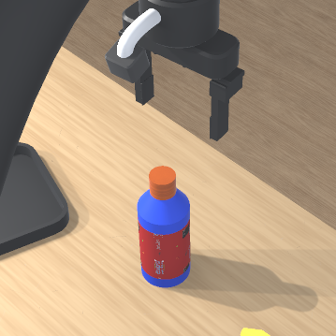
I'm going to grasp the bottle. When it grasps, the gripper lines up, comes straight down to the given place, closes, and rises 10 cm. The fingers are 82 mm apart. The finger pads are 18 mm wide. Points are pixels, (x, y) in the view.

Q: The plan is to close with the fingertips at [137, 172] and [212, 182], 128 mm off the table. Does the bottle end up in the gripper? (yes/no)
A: no
